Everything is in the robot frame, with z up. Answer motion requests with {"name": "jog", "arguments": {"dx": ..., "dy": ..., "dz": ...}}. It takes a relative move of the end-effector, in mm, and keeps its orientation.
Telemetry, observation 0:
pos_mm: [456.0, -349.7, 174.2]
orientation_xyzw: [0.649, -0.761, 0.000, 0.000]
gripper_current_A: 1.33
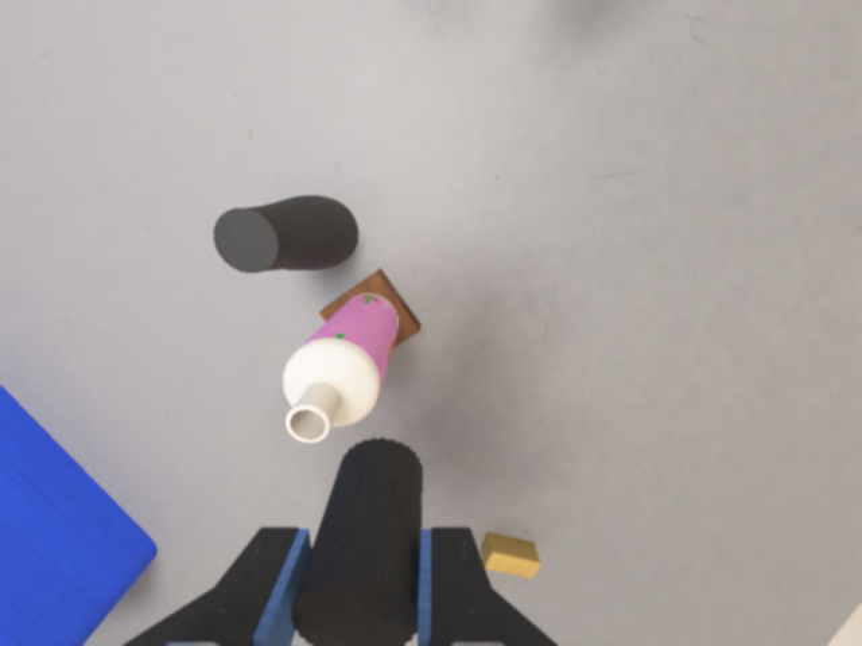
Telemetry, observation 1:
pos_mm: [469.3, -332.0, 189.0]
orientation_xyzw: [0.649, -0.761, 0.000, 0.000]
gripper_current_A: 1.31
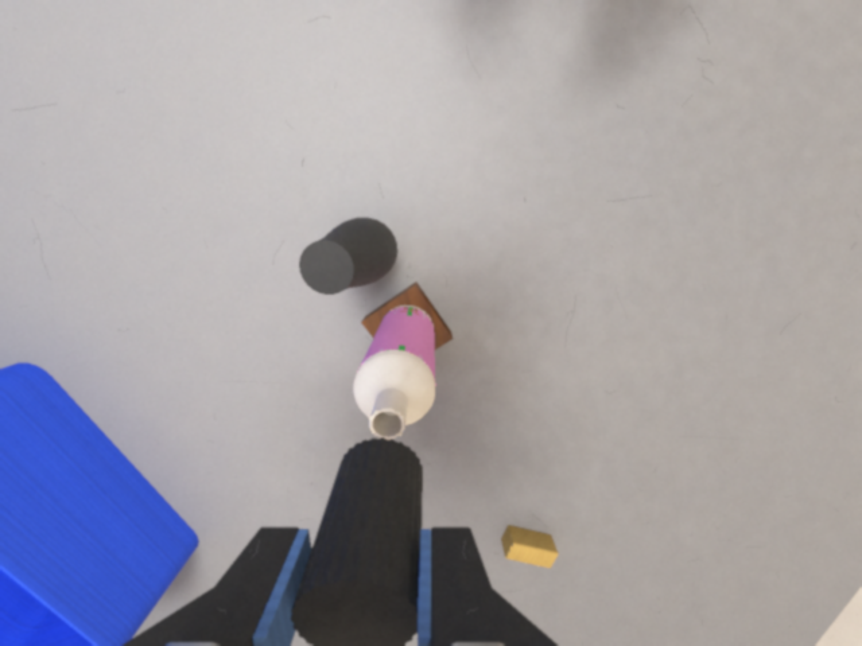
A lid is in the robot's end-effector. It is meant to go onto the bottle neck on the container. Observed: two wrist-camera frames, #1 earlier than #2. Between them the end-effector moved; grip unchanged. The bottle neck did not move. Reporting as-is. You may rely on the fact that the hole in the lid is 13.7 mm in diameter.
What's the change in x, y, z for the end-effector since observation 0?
[13.3, 17.7, 14.8]
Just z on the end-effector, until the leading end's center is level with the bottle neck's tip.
{"name": "jog", "arguments": {"dx": 0.0, "dy": 0.0, "dz": -30.2}}
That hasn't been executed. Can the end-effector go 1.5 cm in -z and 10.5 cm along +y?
{"name": "jog", "arguments": {"dx": 0.0, "dy": 105.0, "dz": -15.0}}
